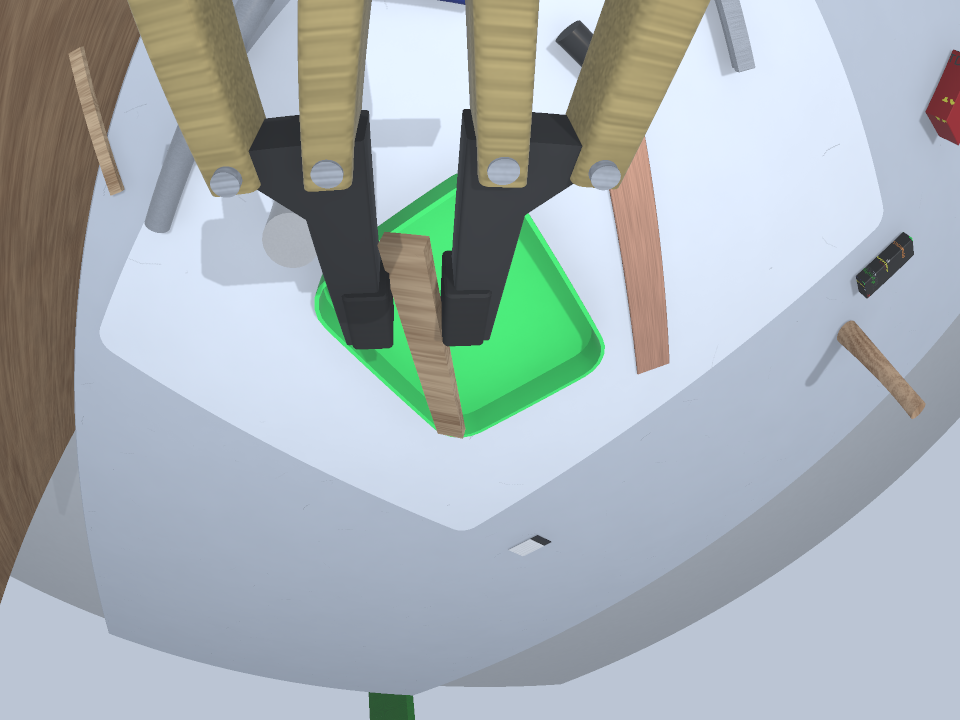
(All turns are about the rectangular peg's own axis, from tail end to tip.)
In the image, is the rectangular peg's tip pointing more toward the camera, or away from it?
away
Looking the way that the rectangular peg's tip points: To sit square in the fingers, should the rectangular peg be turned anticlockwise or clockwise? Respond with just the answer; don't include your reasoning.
anticlockwise
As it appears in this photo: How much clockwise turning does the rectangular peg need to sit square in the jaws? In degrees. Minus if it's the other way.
-18.5
